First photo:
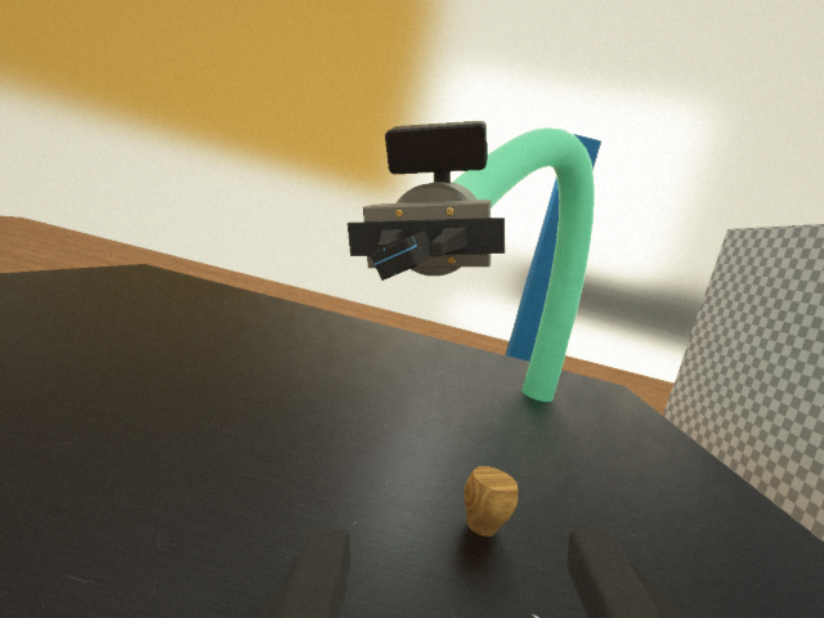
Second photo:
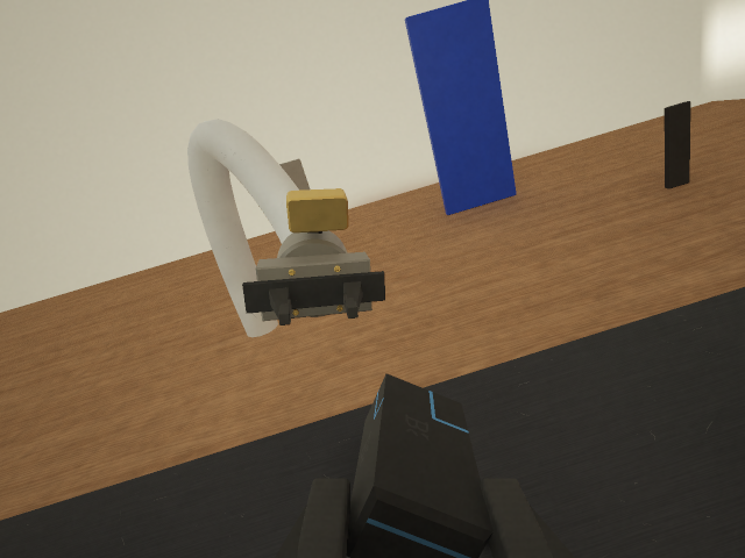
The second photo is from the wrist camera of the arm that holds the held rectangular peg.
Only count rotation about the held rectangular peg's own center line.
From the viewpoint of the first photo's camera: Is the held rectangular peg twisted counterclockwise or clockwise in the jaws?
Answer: counterclockwise
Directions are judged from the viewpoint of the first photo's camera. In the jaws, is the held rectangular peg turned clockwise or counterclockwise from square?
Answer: counterclockwise
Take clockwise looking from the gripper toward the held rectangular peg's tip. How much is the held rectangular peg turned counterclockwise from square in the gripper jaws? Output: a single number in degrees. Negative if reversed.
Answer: -22
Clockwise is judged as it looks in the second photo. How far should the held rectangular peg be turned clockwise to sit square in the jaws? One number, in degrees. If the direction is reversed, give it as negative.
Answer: -22
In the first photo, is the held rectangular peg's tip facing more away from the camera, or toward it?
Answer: toward
